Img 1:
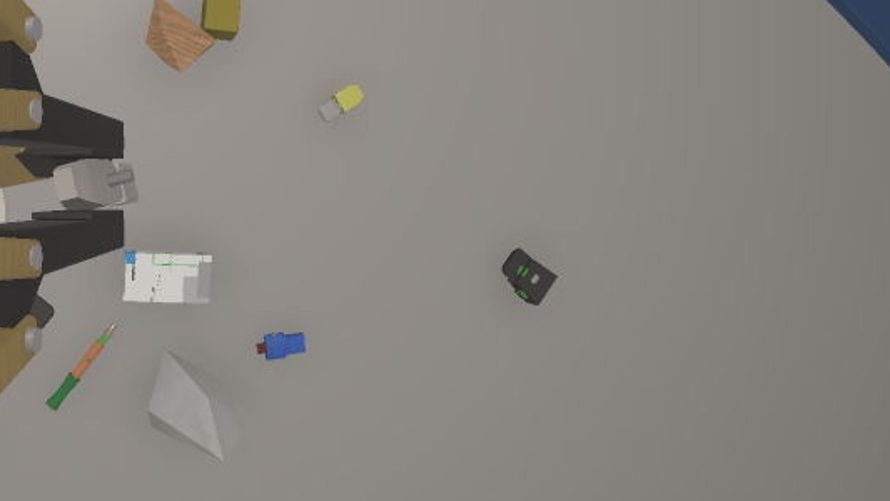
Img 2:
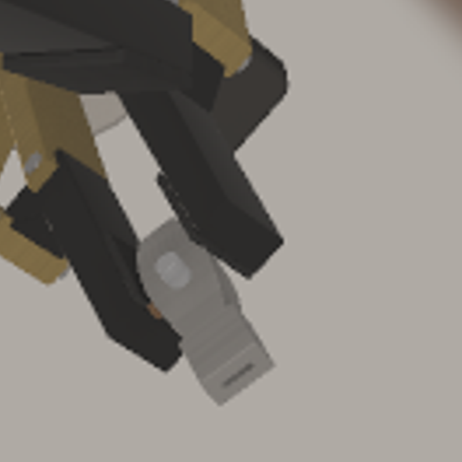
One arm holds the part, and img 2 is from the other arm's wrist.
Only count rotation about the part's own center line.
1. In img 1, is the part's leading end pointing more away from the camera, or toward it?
Away

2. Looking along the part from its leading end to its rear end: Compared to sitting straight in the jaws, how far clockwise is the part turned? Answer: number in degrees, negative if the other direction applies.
14

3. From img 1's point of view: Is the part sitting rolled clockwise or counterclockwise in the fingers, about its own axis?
Counterclockwise

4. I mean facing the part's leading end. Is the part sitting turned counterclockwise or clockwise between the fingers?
Clockwise

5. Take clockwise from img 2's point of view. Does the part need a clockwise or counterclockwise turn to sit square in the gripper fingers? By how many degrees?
Counterclockwise, 14 degrees
